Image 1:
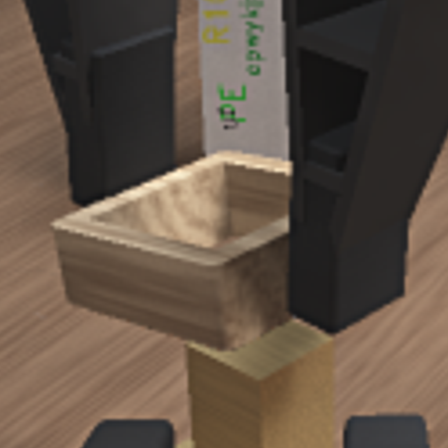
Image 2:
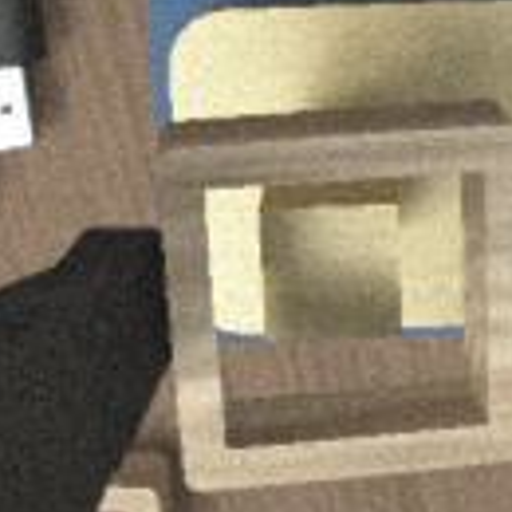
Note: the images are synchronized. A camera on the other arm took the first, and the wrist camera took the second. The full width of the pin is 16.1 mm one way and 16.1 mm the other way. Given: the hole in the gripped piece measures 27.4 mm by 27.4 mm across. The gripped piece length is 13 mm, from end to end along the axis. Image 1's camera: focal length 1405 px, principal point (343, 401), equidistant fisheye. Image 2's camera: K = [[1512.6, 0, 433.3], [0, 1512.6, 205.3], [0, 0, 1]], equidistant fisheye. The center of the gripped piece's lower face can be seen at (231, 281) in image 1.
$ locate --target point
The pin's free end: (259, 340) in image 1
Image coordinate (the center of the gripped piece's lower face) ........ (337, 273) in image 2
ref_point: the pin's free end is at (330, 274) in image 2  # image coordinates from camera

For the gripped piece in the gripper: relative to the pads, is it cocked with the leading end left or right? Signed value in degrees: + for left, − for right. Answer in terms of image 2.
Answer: 12

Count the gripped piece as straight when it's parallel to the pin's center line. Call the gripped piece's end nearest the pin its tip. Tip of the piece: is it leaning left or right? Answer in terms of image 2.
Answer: Left.

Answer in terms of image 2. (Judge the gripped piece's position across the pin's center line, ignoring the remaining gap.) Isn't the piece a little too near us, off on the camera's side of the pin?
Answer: Yes

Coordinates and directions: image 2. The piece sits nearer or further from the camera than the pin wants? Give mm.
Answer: Nearer, 4.1 mm.
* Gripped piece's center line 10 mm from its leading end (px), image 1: (222, 218)
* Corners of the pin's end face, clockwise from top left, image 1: (185, 343), (258, 304), (333, 338), (259, 380)
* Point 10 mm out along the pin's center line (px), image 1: (256, 283)
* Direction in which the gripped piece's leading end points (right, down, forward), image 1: [0.11, 0.88, 0.46]
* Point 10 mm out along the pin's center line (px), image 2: (327, 303)
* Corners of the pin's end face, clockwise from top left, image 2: (256, 209), (397, 204), (402, 336), (265, 341)
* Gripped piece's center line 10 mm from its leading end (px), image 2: (349, 304)
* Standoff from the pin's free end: 11.6 mm
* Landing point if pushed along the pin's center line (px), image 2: (339, 241)
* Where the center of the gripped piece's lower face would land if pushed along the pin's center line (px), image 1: (235, 348)
